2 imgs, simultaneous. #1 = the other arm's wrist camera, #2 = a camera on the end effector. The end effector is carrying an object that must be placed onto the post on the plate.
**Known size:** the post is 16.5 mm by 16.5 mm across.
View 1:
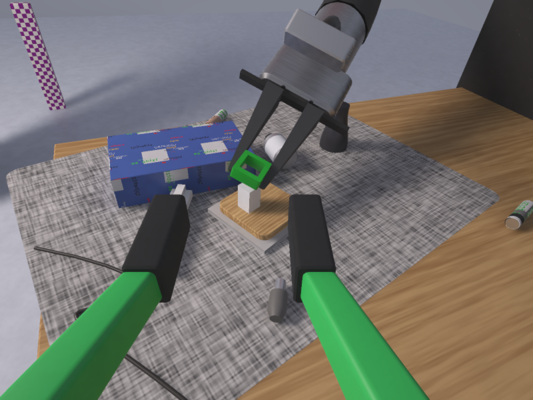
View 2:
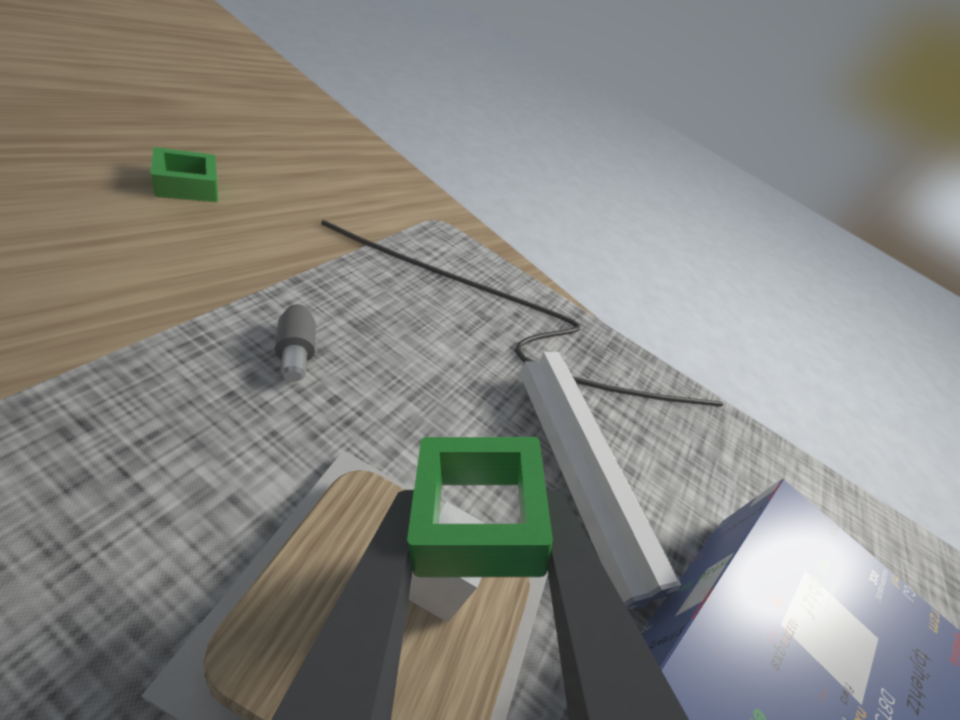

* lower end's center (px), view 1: (249, 174)
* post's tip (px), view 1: (249, 185)
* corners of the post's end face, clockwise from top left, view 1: (237, 185), (249, 178), (261, 185), (249, 192)
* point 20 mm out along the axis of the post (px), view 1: (250, 169)
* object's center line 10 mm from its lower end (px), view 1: (252, 167)
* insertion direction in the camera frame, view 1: [-0.06, 0.77, 0.64]
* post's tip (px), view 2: (461, 542)
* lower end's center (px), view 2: (479, 518)
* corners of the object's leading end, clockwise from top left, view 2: (424, 470), (535, 470), (547, 577), (412, 577)
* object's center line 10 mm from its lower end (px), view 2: (479, 492)
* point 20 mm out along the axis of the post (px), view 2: (485, 505)
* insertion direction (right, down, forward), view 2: [-0.31, 0.68, 0.66]
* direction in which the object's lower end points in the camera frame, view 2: [0.00, 0.79, 0.61]
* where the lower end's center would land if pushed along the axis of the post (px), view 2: (463, 543)
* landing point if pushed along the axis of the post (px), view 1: (248, 185)

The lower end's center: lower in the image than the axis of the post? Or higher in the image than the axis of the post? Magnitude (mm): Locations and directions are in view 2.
0 mm

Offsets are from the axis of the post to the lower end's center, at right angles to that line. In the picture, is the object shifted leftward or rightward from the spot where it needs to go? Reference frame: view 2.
It's shifted rightward.

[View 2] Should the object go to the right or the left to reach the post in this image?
The left

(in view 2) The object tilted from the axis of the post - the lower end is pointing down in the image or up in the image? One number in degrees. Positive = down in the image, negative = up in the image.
6.5

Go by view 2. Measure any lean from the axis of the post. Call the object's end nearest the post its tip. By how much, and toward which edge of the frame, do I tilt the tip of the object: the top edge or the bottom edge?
6.5° toward the top edge

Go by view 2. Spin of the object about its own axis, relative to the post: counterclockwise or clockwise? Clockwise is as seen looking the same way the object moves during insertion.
counterclockwise

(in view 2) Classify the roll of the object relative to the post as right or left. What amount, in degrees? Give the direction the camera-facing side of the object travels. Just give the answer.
21.5 degrees right
